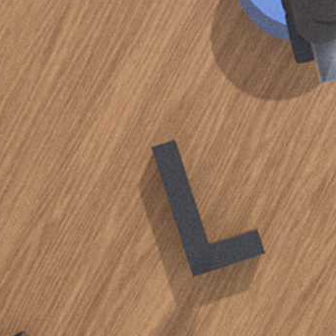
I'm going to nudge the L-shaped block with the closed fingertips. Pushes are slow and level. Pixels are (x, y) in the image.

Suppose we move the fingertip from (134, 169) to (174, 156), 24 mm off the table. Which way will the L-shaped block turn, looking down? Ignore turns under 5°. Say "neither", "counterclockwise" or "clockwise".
clockwise
